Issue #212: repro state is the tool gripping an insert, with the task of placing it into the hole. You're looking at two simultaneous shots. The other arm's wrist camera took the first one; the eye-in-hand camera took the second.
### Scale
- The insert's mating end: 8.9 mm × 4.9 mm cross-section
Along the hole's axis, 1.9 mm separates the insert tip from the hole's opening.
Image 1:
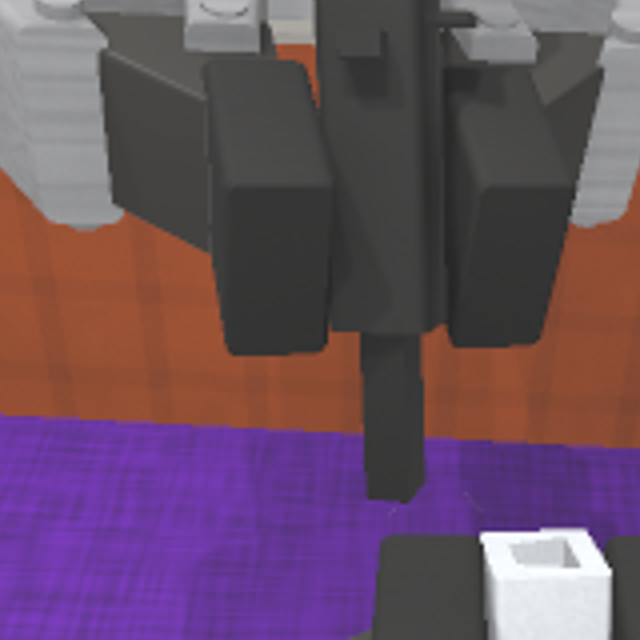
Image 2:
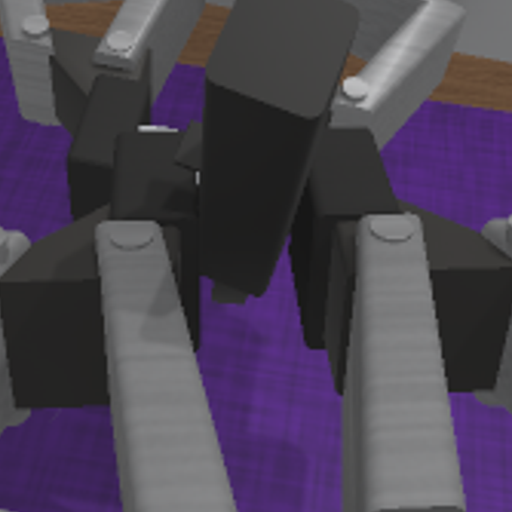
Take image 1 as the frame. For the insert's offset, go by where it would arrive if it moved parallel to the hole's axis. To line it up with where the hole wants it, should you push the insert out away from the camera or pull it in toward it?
Pull in

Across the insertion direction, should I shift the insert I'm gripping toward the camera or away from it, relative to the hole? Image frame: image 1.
I should shift it toward the camera.

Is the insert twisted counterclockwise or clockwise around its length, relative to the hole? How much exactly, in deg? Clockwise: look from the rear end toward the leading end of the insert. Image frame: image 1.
clockwise, 14.4 degrees
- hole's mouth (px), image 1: [542, 553]
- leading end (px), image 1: [395, 493]
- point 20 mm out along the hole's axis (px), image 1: [544, 343]
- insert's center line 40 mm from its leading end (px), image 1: [381, 91]
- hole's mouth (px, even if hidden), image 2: [165, 171]
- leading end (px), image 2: [236, 282]
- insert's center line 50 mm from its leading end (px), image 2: [260, 158]
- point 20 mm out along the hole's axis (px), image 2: [163, 119]
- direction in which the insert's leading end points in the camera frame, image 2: [-0.06, 0.35, 0.93]
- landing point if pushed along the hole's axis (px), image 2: [235, 285]
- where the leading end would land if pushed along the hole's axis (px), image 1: [395, 510]
